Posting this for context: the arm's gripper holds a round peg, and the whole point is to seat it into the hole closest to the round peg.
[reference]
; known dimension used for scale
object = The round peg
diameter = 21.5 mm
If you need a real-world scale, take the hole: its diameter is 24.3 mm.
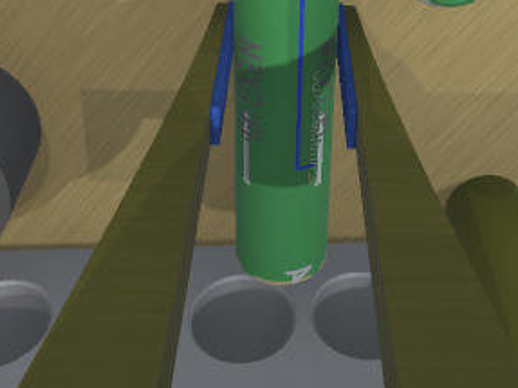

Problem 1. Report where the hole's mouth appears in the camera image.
[242, 316]
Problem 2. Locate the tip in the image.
[280, 255]
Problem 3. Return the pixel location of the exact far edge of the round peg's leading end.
[279, 229]
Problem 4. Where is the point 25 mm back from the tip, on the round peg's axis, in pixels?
[282, 169]
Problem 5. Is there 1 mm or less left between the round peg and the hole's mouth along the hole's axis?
no
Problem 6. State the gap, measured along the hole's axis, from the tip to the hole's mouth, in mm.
14
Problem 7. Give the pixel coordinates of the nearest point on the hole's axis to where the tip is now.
[241, 269]
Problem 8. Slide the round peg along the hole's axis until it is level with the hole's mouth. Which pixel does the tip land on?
[280, 302]
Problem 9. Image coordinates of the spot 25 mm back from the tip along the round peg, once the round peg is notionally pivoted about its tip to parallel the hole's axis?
[280, 168]
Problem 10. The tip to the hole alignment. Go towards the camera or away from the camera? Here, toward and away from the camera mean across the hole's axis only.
towards
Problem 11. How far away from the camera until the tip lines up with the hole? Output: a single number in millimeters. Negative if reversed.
-4
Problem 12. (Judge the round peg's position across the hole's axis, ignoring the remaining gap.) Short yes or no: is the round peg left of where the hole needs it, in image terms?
No
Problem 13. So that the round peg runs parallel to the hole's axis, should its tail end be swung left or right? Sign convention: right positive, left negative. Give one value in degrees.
-1
